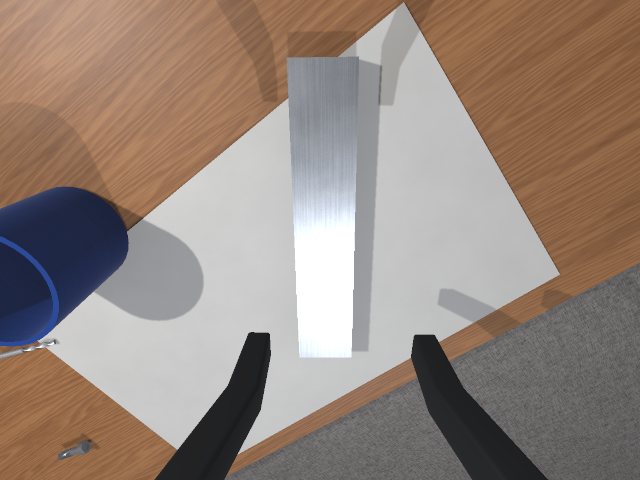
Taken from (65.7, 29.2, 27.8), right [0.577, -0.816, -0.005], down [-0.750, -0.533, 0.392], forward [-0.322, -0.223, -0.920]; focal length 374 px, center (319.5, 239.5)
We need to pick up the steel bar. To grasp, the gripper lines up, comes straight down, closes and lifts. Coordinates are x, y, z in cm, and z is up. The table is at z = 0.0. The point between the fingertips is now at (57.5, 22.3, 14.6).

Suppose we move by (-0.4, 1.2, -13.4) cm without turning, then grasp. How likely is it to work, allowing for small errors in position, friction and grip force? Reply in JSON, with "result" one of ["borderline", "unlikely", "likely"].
{"result": "borderline"}

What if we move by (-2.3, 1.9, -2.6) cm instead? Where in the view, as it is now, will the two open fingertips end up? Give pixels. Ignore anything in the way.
(221, 325) and (343, 326)

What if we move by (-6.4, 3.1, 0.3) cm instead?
(140, 409) and (273, 411)

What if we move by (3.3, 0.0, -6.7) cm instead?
(316, 230) and (424, 232)
